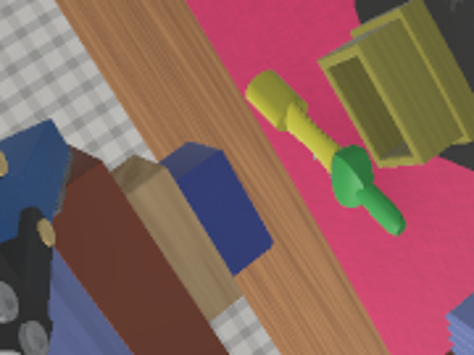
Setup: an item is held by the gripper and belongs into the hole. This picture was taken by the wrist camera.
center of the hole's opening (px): x=368, y=110
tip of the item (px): x=233, y=190
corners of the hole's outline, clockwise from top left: x=326, y=68, x=356, y=56, x=412, y=155, x=378, y=159
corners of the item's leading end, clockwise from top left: x=193, y=141, x=222, y=150, x=273, y=241, x=242, y=226
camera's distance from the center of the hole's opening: 18.8 cm
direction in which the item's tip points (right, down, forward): [0.77, -0.60, 0.22]
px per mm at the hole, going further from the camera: 1.8
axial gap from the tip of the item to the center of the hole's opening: 0.041 m
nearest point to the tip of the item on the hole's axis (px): x=238, y=196
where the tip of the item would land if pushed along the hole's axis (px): x=363, y=104

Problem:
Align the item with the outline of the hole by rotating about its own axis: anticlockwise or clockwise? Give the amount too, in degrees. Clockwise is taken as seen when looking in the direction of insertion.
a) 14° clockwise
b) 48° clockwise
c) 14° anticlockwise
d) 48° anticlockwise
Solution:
c

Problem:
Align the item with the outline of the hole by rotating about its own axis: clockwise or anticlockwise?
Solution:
anticlockwise

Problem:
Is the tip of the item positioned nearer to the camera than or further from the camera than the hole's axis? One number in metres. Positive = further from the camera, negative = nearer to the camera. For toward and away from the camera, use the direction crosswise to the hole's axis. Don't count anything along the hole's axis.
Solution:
0.001

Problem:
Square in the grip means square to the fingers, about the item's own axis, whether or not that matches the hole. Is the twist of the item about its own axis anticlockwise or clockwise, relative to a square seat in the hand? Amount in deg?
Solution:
11° anticlockwise

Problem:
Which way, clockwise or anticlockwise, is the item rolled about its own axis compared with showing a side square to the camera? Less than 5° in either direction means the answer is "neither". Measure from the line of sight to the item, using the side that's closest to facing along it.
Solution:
clockwise

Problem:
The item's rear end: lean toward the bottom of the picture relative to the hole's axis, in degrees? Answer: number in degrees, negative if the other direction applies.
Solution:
3

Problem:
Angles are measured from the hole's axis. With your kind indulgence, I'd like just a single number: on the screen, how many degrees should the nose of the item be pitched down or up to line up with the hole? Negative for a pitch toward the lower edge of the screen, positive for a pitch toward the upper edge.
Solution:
-3°

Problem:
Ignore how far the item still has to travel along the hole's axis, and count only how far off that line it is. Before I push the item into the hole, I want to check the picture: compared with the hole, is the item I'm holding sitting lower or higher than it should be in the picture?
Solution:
higher

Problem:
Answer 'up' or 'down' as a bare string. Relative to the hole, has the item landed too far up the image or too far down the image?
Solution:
up
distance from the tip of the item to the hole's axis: 0.002 m
